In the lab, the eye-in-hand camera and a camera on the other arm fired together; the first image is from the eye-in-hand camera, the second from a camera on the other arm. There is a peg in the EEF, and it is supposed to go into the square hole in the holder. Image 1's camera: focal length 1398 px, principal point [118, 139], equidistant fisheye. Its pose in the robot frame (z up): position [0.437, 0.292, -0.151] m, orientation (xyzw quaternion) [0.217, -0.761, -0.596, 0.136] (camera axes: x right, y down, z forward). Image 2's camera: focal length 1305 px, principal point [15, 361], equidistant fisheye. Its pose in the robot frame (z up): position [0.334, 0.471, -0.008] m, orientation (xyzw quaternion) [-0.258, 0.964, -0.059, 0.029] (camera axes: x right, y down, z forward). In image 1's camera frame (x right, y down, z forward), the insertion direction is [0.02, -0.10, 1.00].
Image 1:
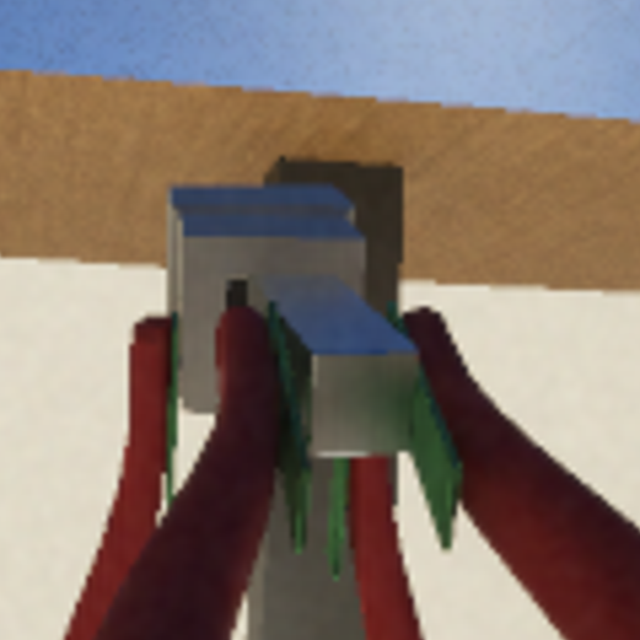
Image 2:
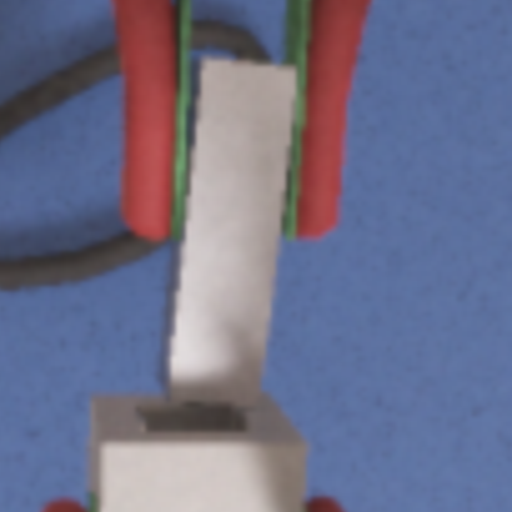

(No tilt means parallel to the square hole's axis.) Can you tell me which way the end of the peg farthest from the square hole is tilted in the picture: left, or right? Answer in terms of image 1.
Right
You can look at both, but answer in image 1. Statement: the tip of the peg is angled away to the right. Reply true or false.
false
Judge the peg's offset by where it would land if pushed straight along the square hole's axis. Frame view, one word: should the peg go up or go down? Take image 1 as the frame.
down
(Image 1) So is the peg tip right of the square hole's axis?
yes
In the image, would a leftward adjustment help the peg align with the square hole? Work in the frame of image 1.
Yes
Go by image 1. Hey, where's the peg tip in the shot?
[289, 315]
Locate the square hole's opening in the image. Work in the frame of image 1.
[272, 326]
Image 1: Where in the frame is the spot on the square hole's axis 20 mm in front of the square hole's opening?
[286, 363]
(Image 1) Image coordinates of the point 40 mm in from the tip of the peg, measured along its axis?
[356, 396]
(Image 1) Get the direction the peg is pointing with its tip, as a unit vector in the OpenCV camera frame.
[-0.07, -0.10, 0.99]
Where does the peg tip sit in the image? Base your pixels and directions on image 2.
[205, 394]
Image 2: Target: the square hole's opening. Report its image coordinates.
[192, 416]
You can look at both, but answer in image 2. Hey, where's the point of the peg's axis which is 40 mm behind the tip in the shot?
[239, 86]
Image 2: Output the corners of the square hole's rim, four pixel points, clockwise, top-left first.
[138, 404], [232, 403], [249, 430], [148, 430]
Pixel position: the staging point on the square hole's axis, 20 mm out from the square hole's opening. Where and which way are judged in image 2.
[196, 263]
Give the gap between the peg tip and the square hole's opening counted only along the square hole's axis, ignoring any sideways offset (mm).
2.5 mm
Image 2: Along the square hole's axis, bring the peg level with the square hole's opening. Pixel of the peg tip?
[205, 412]
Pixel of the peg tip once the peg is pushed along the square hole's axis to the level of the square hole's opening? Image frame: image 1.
[287, 311]
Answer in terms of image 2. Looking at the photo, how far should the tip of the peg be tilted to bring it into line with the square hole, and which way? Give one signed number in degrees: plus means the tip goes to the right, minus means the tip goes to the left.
5°
